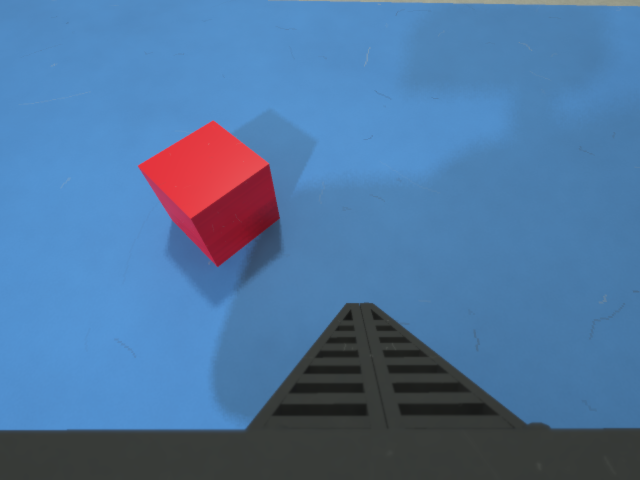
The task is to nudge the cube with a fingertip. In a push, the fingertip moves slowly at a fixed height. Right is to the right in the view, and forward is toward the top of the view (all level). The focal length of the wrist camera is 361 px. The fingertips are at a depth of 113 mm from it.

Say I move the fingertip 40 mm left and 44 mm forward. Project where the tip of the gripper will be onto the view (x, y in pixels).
(246, 207)

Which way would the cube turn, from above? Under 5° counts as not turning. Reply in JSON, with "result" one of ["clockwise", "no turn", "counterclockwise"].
{"result": "counterclockwise"}

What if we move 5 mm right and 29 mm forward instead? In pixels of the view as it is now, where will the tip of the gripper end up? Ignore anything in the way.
(368, 239)

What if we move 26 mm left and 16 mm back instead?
(271, 371)

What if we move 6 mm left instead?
(341, 319)
